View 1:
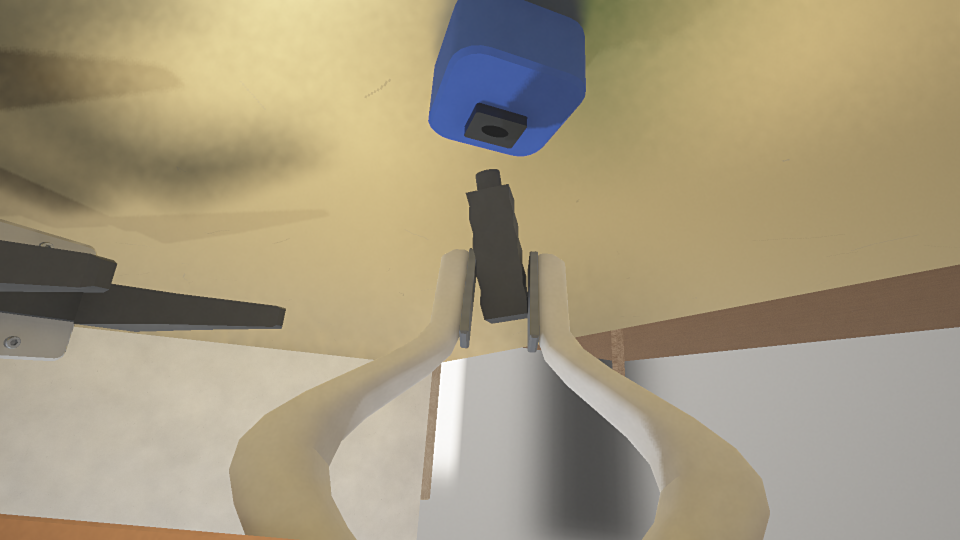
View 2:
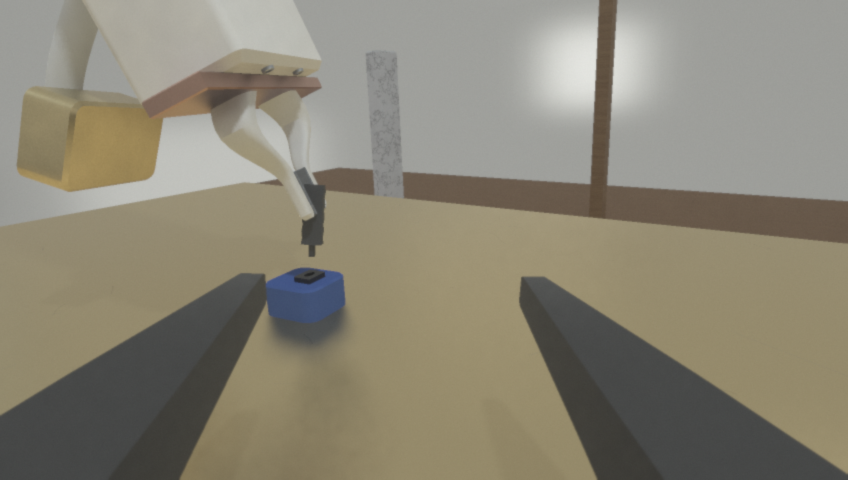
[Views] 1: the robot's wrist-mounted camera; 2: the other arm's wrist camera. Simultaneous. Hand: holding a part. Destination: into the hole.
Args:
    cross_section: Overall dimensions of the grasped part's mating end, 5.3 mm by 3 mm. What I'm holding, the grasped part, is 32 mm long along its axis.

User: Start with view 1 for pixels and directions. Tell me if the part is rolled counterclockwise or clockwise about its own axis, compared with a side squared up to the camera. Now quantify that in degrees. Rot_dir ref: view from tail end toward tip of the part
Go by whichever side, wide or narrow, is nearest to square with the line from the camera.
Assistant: Counterclockwise, 7°

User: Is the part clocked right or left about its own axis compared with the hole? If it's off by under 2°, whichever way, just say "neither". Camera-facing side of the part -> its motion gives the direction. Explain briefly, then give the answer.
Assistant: Across its tip, its midline runs from (475, 175) to (499, 170)
Matched to the hole, that would run from (475, 172) to (498, 173)
So it's rolled about 32° left
Final answer: Left

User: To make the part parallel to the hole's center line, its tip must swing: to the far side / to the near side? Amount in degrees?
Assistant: Far side, 4°

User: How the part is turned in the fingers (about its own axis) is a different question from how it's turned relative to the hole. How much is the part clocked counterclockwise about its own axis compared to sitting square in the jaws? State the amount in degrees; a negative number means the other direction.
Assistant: 10

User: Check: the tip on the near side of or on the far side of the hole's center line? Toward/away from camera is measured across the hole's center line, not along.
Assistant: Far side

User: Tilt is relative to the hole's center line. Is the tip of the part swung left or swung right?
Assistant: It's swung left.

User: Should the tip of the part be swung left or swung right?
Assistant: It should be swung right.
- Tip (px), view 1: (487, 172)
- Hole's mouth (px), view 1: (494, 131)
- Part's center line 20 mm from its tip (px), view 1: (500, 262)
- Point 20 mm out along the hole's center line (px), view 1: (489, 215)
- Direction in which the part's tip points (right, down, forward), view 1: [-0.13, -0.96, 0.24]
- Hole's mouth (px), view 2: (309, 274)
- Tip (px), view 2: (311, 256)
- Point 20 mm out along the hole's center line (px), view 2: (305, 231)
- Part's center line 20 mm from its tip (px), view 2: (313, 211)
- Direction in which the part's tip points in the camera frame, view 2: [-0.07, 0.99, 0.10]
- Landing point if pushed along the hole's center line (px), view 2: (313, 275)
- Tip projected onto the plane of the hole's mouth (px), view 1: (489, 137)
